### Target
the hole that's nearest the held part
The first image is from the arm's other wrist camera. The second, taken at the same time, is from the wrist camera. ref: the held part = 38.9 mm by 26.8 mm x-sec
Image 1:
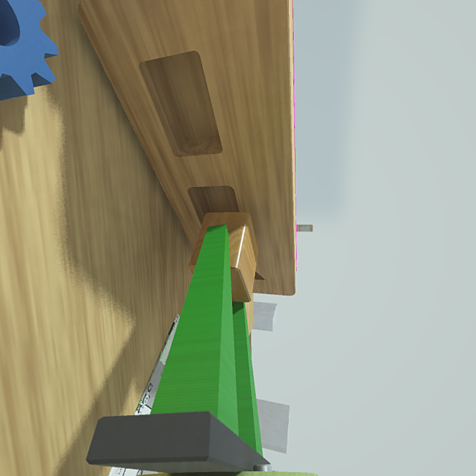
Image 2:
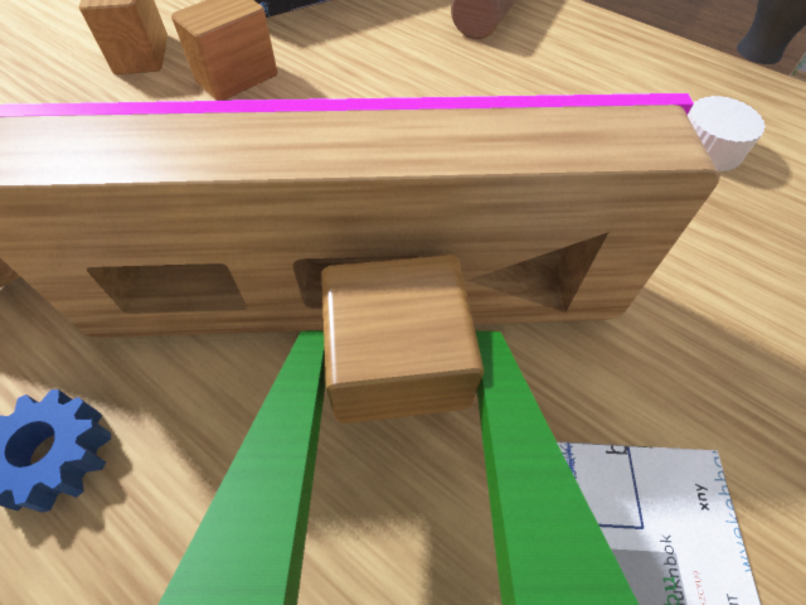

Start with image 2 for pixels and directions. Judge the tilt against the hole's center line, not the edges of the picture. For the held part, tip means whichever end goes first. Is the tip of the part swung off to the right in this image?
No.

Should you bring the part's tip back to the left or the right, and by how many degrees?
The right, 4°

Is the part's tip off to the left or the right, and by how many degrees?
The left, 4°

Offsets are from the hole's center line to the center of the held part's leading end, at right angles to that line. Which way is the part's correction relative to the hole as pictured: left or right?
Left

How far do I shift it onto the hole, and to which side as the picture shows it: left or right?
9 mm to the left

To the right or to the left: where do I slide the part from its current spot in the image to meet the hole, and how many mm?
To the left, 9 mm

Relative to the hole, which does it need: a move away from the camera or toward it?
away

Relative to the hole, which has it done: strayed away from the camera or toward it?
toward
